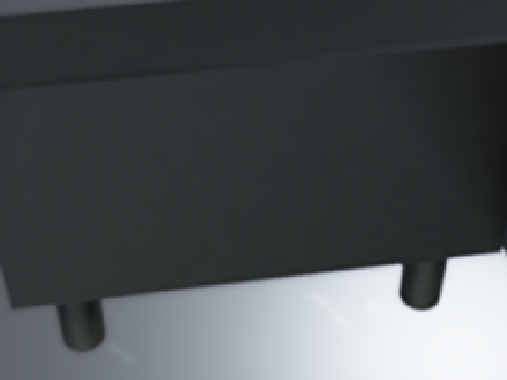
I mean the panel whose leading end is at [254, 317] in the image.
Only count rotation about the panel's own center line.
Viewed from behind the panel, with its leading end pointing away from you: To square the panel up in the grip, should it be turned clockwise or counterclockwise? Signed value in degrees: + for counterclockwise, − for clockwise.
-8
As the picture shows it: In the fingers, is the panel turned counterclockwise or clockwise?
counterclockwise
